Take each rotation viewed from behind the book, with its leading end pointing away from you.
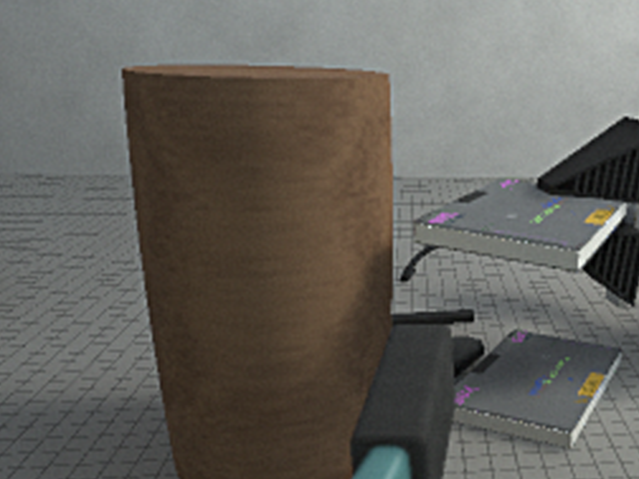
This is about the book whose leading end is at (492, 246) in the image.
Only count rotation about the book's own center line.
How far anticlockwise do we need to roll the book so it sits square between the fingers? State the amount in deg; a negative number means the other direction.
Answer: +4
